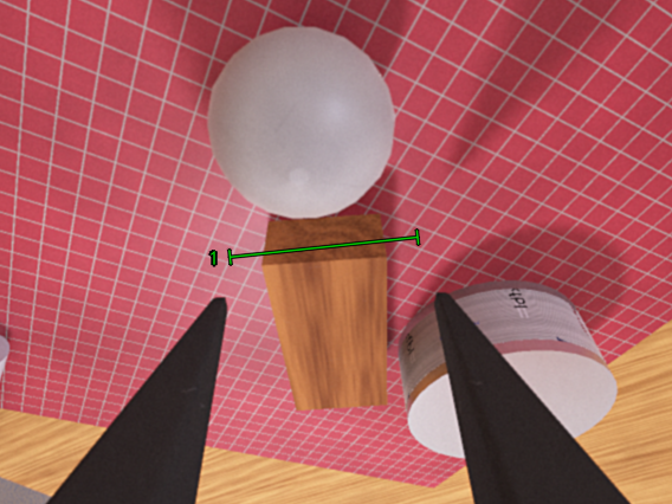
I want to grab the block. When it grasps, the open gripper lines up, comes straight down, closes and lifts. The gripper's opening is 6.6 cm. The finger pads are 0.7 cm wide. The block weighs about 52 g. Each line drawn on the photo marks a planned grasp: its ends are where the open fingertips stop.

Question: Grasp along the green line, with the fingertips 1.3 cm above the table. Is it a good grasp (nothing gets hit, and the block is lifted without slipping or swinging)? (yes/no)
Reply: yes
